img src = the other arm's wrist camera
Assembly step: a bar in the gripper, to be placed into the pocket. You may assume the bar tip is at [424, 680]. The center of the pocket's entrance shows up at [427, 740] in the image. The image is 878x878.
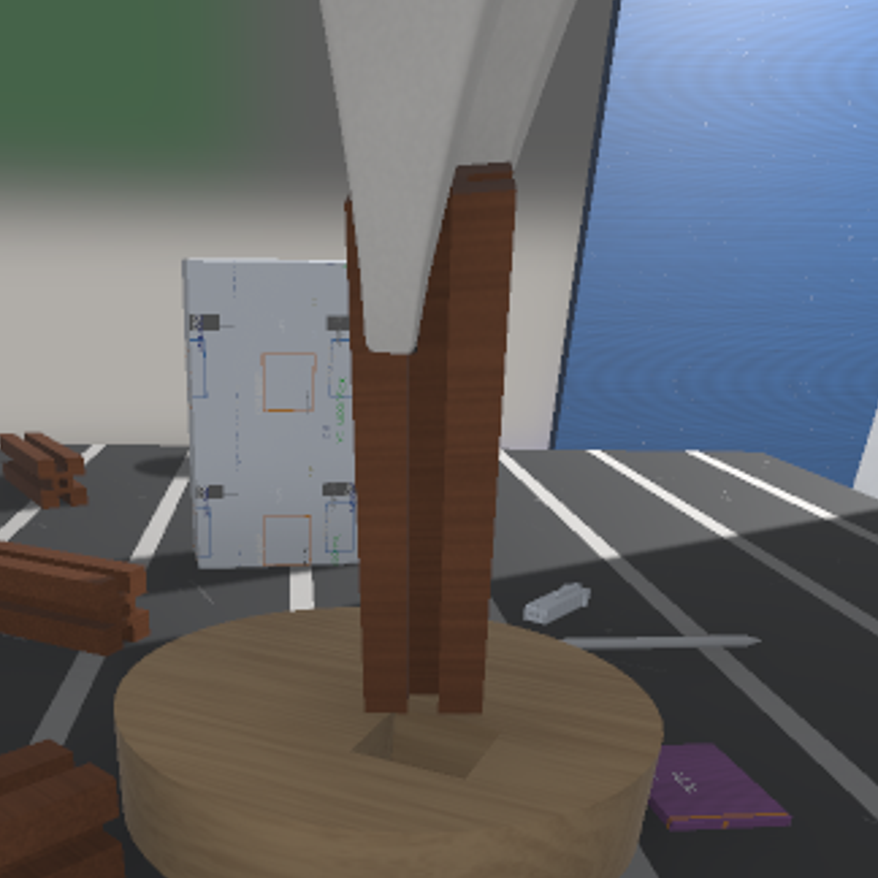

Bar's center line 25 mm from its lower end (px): [426, 551]
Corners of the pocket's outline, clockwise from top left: [349, 751], [395, 707], [502, 731], [465, 779]
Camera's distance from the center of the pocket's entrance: 16.4 cm
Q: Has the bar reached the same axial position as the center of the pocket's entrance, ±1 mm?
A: No
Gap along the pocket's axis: 0.75 cm
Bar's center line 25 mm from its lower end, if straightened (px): [437, 539]
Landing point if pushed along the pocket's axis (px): [421, 718]
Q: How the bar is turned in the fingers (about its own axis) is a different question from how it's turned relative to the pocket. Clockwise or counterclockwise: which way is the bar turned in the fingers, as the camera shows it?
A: counterclockwise
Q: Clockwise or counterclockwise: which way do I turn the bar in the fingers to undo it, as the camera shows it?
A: clockwise
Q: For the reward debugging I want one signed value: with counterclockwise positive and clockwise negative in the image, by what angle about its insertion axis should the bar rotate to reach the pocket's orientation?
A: -19.5°
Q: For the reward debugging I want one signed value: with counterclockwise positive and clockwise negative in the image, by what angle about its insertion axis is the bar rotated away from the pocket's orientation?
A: 19.5°
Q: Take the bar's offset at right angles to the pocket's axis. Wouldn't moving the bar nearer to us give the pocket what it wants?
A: Yes
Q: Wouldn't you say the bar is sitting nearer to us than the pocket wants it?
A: No
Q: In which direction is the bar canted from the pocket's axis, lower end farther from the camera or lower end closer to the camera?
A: Farther
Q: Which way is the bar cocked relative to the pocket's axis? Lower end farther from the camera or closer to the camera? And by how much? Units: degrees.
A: 12.1° farther
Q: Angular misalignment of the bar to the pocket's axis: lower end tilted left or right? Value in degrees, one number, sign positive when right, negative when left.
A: 3.6
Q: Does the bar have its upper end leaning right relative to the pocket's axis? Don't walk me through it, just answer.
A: No
